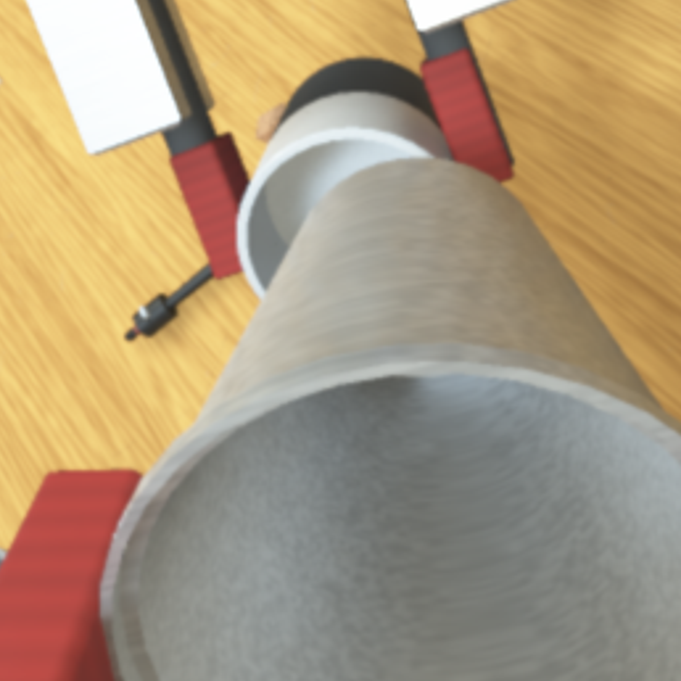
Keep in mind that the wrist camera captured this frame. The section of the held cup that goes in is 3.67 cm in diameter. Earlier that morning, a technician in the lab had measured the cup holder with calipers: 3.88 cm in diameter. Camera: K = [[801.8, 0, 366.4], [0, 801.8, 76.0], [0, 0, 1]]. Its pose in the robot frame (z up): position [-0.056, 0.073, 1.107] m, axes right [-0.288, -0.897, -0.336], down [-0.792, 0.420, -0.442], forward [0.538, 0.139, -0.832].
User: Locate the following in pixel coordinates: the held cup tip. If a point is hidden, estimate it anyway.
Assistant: [418, 273]
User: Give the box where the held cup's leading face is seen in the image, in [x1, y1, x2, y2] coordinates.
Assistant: [293, 157, 543, 378]
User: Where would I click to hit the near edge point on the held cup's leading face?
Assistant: [423, 157]
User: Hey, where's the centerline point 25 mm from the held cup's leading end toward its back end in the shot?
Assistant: [424, 388]
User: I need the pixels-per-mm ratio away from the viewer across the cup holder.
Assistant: 5.1
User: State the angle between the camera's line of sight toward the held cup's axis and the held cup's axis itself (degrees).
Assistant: 31
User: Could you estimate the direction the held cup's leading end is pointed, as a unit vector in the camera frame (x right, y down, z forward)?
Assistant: [0.03, -0.30, 0.95]
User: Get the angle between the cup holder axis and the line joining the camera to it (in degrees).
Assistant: 26
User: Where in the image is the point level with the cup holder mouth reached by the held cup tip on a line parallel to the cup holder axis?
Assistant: [414, 204]
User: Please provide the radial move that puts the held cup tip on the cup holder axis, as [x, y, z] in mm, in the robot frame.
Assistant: [-1.3, 12.7, -1.3]
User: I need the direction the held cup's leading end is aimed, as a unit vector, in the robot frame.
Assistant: [0.74, -0.02, -0.67]
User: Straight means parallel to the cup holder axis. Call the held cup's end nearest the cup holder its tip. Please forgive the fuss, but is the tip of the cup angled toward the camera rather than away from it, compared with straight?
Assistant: Yes
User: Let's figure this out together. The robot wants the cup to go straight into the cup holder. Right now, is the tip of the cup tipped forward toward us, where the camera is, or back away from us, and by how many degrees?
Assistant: Forward toward us, 3 degrees.
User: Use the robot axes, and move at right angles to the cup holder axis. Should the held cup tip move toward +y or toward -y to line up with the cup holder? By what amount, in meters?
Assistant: 0.013 m +y
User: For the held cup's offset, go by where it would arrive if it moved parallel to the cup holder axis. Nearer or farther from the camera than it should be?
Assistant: nearer
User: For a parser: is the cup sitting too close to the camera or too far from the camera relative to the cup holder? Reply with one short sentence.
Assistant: It is too close to the camera.
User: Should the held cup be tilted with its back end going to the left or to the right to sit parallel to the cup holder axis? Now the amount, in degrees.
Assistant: 0°
